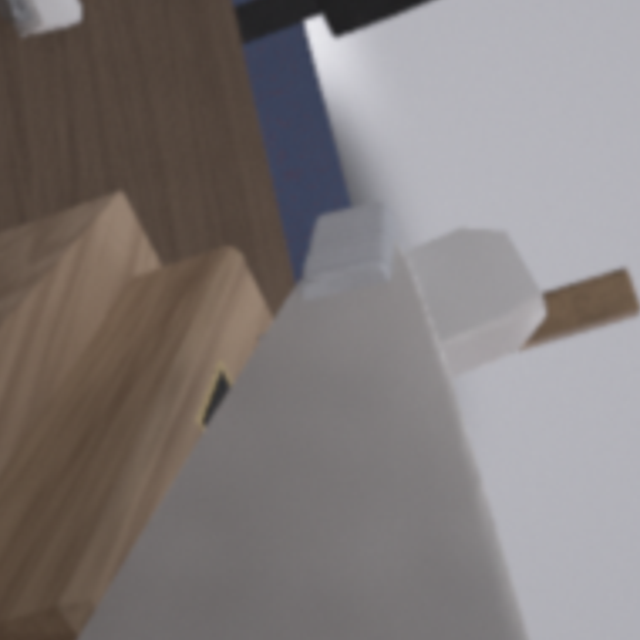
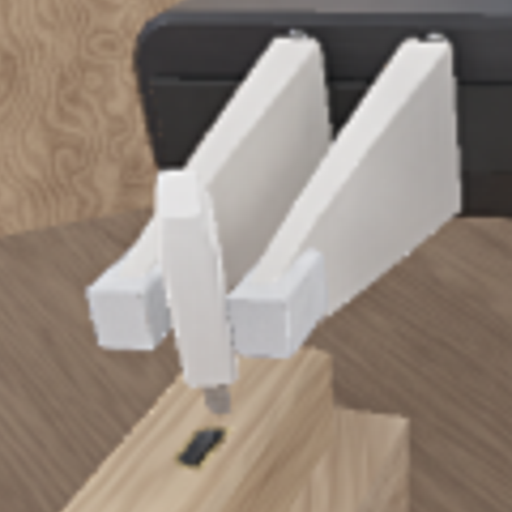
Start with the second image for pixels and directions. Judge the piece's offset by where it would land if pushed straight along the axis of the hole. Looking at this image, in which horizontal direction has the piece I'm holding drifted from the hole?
To the right.

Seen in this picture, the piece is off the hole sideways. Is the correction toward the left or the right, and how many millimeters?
Toward the left, 4.2 mm

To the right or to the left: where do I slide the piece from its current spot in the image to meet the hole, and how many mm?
To the left, 4.2 mm

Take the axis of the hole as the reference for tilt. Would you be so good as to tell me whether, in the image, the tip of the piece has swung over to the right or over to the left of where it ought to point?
It has swung 4° over to the right.

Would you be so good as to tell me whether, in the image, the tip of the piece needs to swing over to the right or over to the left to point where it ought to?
It needs to swing 4° over to the left.

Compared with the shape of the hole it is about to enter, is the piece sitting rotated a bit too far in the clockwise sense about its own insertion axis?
No

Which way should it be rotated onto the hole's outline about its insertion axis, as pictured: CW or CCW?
CW

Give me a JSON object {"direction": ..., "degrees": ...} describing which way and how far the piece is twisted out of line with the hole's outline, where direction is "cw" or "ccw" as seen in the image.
{"direction": "ccw", "degrees": 24}

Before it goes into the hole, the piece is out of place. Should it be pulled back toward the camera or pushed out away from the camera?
Pulled back

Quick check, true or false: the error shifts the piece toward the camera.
False

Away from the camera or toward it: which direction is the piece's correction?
Toward the camera.

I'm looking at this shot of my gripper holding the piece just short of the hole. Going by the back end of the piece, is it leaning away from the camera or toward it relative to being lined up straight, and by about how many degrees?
Toward the camera, 10°

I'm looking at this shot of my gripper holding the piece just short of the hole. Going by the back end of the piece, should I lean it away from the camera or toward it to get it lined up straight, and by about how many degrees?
Away from the camera, 10°

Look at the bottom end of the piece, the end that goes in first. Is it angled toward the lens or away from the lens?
away
